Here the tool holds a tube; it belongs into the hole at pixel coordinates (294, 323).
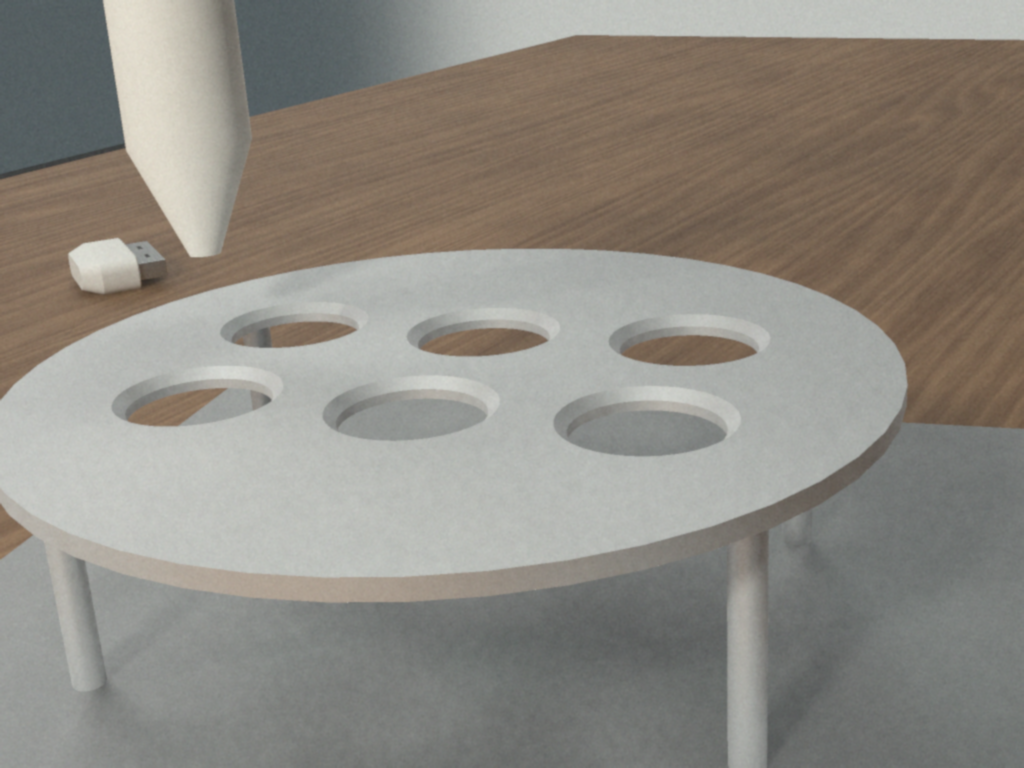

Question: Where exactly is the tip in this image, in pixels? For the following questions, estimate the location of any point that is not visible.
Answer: [205, 254]
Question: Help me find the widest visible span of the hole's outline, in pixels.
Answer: 128 px
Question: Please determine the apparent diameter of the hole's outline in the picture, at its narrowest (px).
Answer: 37 px
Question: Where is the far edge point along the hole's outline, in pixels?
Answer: [290, 306]
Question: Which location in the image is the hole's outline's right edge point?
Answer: [357, 316]
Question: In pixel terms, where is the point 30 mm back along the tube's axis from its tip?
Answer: [178, 66]
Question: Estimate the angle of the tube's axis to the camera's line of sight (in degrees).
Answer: 82°
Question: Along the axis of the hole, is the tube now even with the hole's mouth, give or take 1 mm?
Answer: no
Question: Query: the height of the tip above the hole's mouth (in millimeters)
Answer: 12.9 mm
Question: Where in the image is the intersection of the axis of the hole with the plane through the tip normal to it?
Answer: [285, 249]
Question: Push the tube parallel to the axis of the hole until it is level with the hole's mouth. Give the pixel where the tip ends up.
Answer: [215, 329]
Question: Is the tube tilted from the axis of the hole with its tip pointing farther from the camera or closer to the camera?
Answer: closer
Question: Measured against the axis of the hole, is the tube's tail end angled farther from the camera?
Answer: yes
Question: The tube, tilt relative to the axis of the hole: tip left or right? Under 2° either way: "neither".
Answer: neither
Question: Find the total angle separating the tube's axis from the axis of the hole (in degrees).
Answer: 6°
